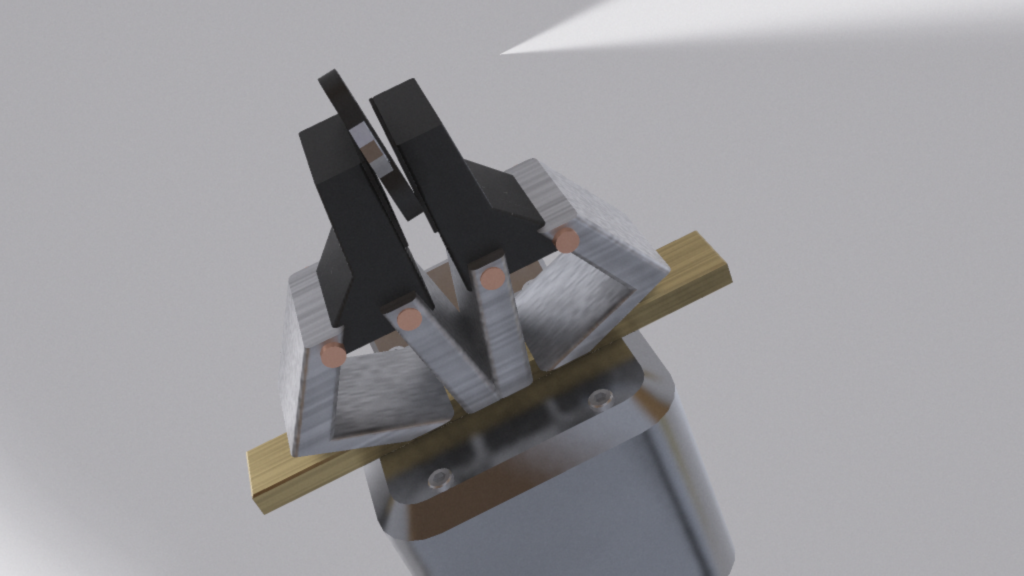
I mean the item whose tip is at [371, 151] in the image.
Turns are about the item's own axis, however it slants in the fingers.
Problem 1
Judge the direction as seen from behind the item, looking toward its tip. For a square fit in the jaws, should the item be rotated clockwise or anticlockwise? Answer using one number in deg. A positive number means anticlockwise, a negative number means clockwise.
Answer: 6

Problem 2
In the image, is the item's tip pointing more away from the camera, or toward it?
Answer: toward

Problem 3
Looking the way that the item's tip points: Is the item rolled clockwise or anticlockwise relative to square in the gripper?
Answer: clockwise

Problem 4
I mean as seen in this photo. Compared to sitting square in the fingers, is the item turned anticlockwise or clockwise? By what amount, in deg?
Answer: anticlockwise, 6°
